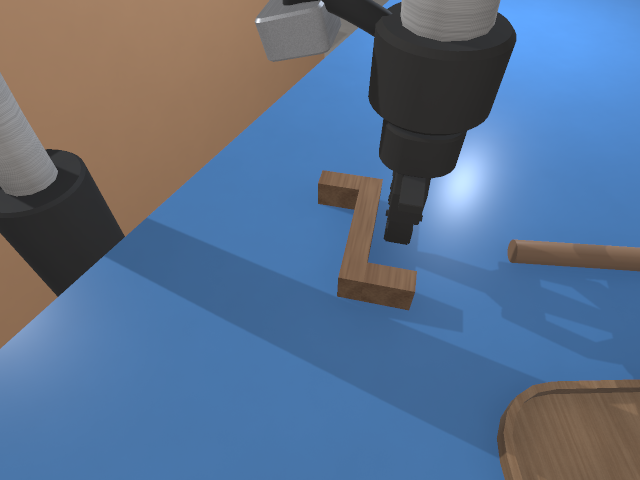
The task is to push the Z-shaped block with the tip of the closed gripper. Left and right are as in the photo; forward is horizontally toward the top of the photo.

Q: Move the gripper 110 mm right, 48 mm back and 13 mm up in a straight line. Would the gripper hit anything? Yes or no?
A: No
